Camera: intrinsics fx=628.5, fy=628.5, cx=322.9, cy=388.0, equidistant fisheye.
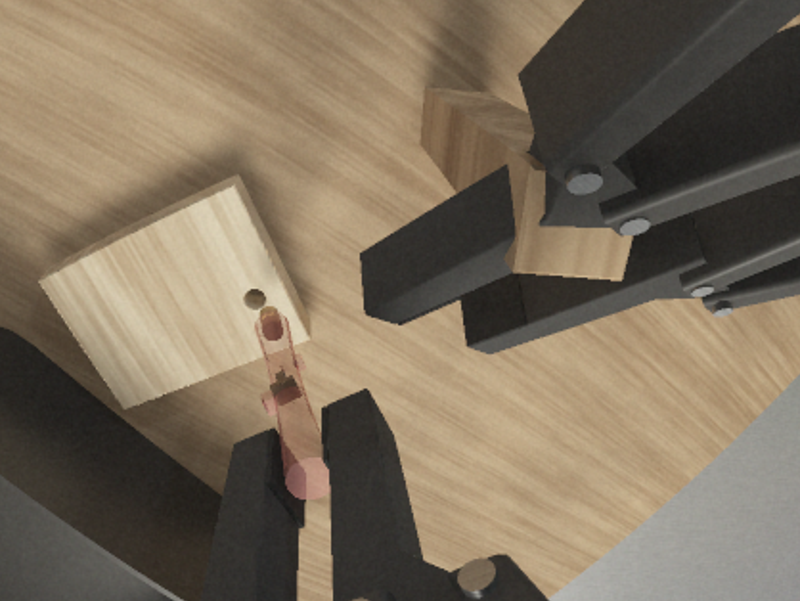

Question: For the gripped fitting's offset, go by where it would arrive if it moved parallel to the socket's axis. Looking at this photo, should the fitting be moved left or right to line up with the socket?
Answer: It should be moved left.
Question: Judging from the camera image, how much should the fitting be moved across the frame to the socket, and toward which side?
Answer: 4.6 mm toward the left
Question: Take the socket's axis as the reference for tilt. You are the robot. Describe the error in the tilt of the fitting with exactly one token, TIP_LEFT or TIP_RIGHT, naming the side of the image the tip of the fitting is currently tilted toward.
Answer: TIP_LEFT
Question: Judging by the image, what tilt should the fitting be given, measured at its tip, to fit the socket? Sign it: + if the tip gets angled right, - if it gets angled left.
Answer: 8°
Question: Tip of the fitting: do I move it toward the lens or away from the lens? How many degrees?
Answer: Toward the lens, 7°
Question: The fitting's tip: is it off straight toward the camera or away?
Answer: Away, by 7°.
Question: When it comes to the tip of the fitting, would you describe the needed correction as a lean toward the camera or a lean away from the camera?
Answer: Toward
